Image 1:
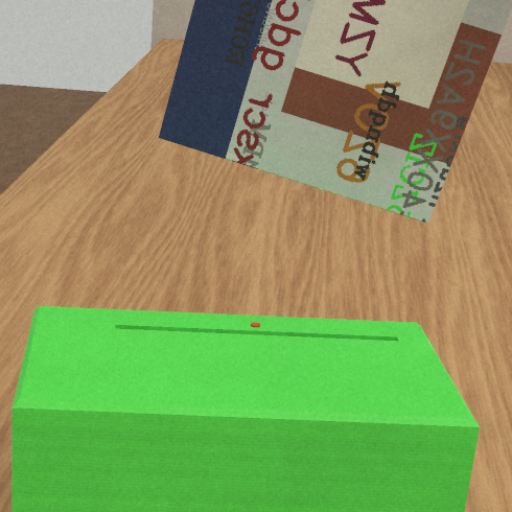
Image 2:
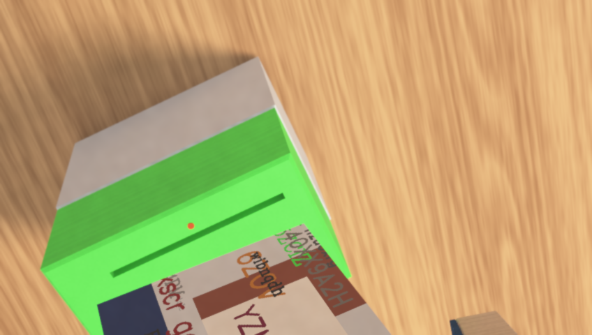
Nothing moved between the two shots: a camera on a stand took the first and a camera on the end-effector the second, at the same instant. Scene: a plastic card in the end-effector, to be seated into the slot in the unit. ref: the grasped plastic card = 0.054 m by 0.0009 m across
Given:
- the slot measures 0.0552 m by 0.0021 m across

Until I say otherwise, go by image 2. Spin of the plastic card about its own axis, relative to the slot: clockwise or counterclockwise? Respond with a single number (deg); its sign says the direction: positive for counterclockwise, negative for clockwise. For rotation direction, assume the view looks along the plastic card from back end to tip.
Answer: -11.8
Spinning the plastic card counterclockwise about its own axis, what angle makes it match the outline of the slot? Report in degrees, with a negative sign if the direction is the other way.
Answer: 11.8
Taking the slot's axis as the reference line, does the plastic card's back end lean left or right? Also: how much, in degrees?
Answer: right, 12.5°
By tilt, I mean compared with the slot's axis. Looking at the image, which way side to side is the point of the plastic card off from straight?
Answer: Left
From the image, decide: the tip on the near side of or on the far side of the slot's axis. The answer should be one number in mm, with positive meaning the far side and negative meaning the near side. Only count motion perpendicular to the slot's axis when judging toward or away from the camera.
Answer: -9
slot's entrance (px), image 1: [257, 332]
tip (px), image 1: [292, 179]
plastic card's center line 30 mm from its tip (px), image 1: [343, 24]
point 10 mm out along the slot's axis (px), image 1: [261, 284]
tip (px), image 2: [204, 263]
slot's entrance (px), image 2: [197, 235]
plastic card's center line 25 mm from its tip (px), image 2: [233, 323]
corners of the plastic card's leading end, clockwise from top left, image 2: [102, 301], [298, 224], [299, 227], [103, 304]
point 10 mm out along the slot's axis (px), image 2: [198, 254]
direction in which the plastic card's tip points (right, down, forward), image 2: [-0.36, -0.41, 0.84]
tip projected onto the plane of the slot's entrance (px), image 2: [200, 207]
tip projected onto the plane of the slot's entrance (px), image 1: [278, 319]
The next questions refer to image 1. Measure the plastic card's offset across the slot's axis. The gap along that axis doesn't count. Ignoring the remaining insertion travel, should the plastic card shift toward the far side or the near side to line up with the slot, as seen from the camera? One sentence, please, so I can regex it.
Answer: It should shift toward the near side.
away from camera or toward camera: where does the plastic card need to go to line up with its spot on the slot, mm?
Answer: toward camera, 8 mm
